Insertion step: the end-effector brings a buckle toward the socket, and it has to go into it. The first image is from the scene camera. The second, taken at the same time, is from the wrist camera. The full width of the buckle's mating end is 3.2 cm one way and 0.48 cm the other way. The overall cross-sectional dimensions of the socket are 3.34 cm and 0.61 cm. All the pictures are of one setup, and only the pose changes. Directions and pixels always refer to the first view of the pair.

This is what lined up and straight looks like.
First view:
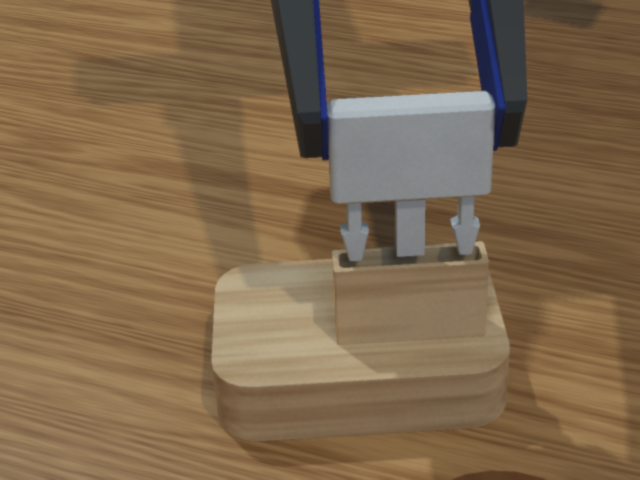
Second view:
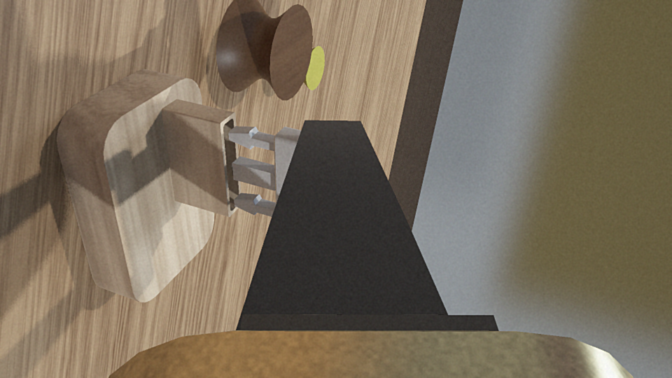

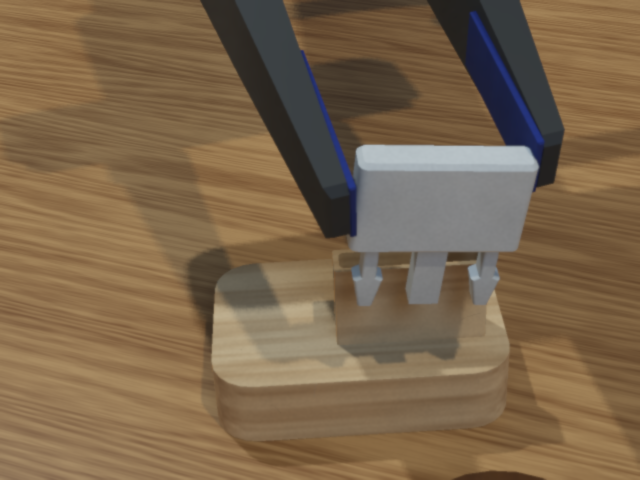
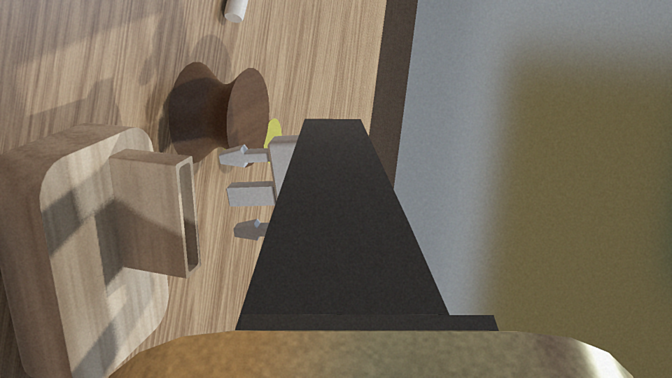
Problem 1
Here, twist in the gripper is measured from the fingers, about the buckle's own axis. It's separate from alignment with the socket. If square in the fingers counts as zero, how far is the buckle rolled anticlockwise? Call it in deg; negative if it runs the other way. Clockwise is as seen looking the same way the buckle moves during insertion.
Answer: -10
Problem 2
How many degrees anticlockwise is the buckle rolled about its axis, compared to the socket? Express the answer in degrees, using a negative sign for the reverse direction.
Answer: +3
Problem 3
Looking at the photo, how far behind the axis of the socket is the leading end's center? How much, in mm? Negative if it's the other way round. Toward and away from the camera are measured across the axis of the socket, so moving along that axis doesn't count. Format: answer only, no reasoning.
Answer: -19.7
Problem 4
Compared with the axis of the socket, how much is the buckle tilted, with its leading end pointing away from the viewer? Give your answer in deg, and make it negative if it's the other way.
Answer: +7
